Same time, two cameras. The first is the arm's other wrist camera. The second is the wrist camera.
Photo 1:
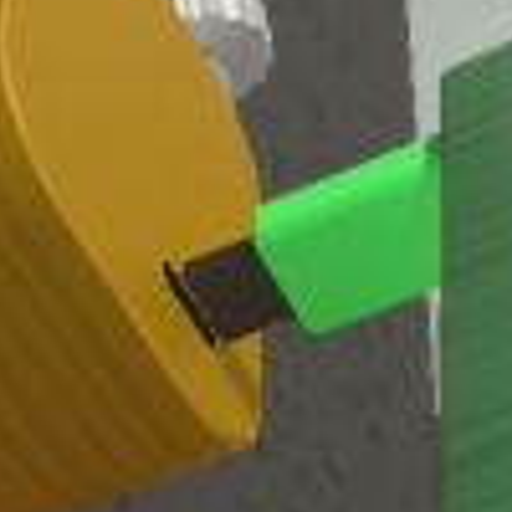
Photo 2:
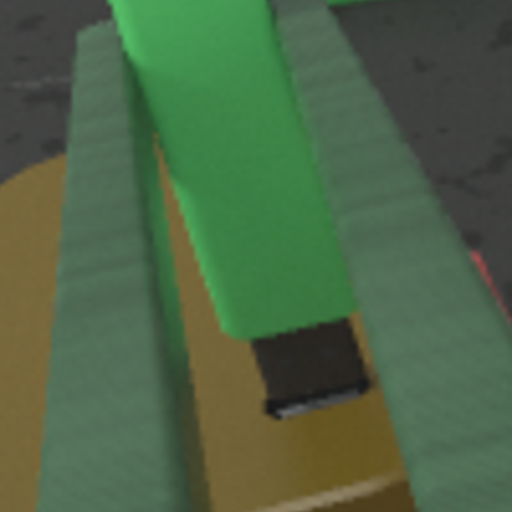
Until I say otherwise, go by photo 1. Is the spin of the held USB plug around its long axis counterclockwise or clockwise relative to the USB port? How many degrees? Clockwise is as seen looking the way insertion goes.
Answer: 3° clockwise
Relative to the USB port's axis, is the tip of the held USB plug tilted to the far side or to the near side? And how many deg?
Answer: 2° to the far side
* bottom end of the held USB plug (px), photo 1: [203, 303]
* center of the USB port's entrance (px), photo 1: [190, 306]
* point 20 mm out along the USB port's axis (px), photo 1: [416, 210]
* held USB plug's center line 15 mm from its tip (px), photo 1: [373, 237]
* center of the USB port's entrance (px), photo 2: [316, 394]
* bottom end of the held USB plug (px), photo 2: [316, 381]
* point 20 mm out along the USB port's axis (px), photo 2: [243, 177]
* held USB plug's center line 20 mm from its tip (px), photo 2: [245, 169]
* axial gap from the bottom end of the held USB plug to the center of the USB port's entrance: 1.1 mm
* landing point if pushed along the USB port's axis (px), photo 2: [320, 393]
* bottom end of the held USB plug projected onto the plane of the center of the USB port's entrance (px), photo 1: [192, 308]
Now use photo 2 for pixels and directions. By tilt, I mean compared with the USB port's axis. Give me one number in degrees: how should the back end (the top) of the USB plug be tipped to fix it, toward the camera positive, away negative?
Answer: -2°
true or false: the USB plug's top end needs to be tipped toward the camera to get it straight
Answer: false
